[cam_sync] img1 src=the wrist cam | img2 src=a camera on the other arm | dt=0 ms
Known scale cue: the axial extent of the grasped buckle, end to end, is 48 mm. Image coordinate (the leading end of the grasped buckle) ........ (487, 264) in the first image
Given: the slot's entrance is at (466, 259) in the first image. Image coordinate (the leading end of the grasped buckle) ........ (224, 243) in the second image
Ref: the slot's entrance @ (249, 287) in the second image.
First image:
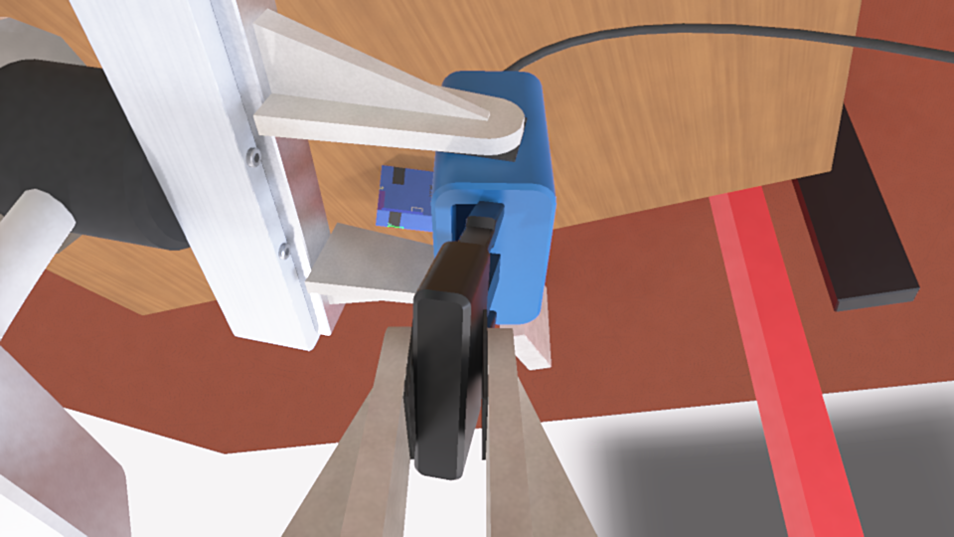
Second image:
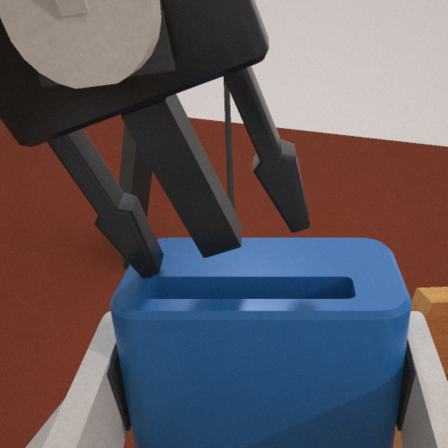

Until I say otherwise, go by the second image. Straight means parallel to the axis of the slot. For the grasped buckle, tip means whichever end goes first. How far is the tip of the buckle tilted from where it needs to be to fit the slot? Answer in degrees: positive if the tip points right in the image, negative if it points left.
+21°

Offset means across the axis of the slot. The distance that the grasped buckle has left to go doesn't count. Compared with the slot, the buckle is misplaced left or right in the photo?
Left

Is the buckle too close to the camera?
No.

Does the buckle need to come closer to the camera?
Yes.

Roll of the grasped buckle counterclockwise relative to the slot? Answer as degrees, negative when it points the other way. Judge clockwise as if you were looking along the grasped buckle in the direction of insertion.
0

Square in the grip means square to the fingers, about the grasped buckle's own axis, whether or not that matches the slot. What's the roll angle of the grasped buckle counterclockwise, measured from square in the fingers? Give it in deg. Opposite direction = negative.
-2

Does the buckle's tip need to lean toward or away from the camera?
It needs to lean toward the camera.

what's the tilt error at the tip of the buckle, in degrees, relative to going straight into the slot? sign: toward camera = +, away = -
-9°
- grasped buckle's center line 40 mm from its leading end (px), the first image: (449, 367)
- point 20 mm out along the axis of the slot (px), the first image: (465, 324)
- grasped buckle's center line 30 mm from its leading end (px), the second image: (140, 89)
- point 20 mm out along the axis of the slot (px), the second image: (245, 178)
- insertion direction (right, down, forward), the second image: [0.00, 0.90, 0.44]
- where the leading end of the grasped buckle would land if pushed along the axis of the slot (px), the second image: (226, 272)
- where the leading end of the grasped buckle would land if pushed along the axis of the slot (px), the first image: (487, 246)

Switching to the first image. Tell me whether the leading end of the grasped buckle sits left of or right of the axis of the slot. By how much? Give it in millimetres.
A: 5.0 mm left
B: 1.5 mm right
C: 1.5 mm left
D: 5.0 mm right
D

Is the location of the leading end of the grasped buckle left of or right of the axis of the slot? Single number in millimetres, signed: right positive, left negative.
5.0
